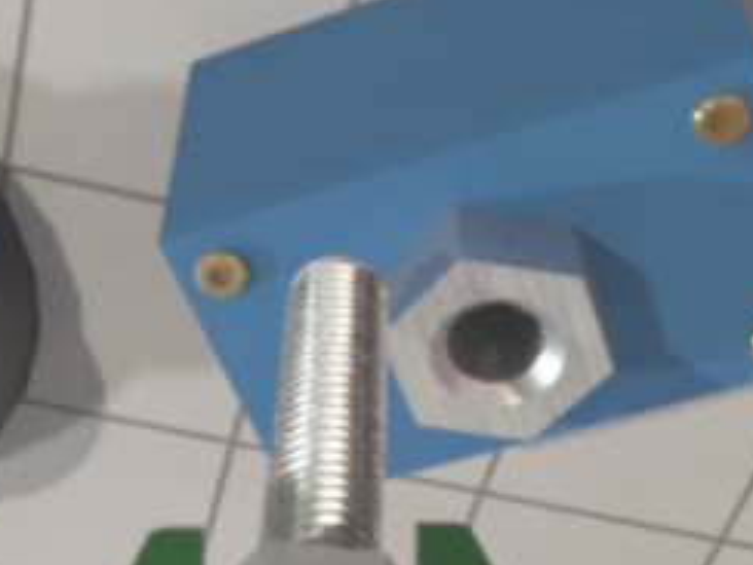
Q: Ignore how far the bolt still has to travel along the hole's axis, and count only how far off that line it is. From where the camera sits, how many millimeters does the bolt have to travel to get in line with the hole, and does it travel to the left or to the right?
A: 16 mm, to the right
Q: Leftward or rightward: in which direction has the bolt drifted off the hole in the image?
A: Leftward
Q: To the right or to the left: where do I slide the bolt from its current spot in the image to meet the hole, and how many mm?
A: To the right, 16 mm
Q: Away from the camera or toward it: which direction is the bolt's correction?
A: Away from the camera.
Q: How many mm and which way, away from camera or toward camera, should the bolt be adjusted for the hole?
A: 15 mm away from the camera.
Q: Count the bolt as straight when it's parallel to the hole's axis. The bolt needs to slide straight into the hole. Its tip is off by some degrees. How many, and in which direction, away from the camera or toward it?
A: 4 degrees, away from the camera.
